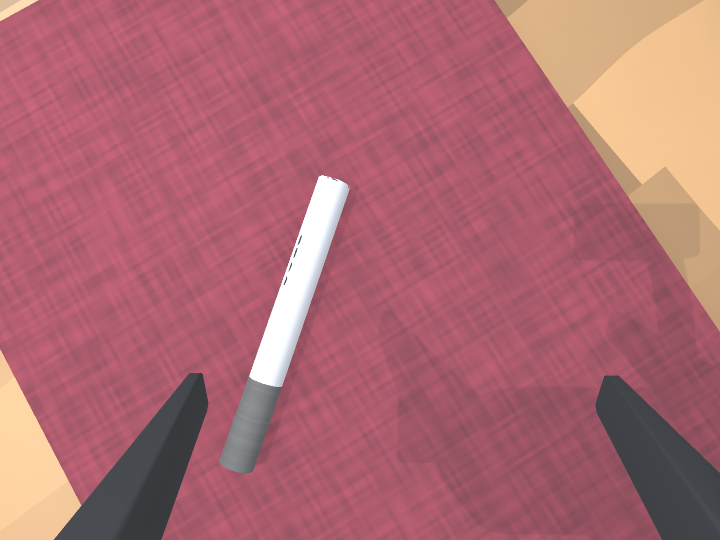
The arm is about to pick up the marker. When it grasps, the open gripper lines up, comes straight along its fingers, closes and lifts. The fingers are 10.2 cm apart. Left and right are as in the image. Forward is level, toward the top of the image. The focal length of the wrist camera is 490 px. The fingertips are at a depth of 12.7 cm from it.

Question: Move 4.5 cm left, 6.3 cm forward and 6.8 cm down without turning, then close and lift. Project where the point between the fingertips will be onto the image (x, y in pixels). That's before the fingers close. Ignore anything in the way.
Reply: [278, 208]

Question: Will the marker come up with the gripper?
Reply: No.

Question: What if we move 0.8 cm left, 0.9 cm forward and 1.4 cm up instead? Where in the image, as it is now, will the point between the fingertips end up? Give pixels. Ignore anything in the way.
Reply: [373, 356]
